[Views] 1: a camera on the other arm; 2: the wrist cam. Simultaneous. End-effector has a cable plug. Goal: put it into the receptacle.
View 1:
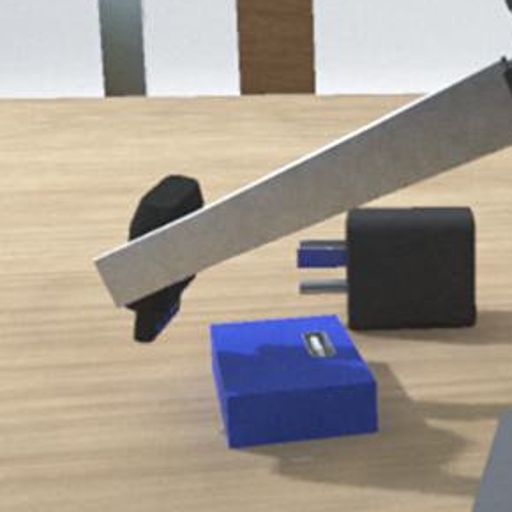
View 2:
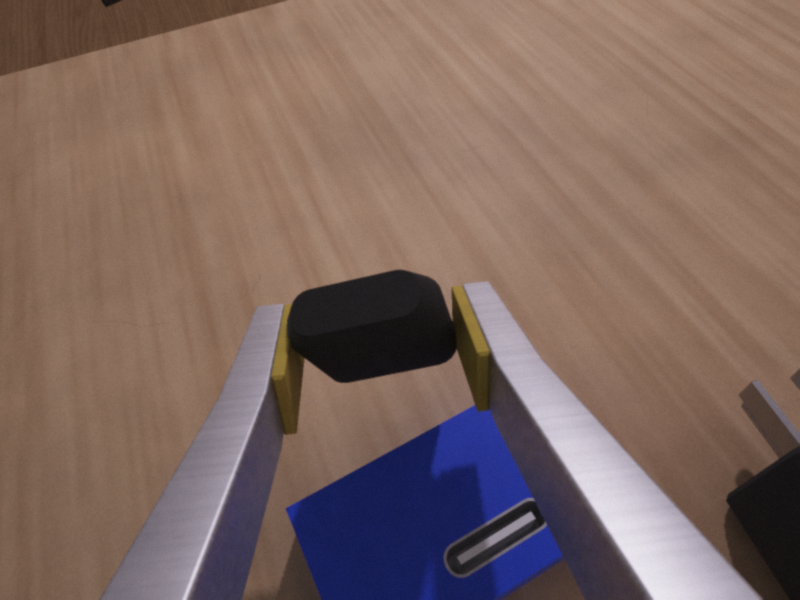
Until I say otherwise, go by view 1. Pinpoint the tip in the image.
(156, 323)

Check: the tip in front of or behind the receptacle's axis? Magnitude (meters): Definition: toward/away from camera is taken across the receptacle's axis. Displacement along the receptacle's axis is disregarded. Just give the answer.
0.0027 m in front

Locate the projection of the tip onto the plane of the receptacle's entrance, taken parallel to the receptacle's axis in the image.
(159, 357)

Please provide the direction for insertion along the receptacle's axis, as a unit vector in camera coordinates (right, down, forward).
[-0.01, 0.98, 0.20]

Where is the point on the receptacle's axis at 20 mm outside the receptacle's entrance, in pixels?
(315, 271)

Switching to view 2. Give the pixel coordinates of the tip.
(399, 361)

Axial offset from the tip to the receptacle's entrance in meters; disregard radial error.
0.0090 m

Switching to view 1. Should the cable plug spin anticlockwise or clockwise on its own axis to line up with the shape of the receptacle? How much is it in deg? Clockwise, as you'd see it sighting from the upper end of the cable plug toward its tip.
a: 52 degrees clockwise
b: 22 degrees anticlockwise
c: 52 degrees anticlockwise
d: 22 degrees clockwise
b

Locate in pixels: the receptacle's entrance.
(318, 343)

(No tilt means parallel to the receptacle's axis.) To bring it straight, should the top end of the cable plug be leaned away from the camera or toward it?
Lean it 13 degrees away from the camera.

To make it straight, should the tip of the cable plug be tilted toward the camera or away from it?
The tip should be tilted 13° toward the camera.

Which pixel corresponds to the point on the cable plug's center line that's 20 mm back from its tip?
(164, 254)

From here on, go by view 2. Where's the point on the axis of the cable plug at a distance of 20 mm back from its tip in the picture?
(378, 334)

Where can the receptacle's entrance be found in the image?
(497, 536)

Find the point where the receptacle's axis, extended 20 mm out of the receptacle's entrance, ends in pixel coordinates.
(506, 510)

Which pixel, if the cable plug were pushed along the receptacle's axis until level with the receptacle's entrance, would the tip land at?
(402, 380)

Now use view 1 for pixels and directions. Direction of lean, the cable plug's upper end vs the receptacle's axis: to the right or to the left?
right
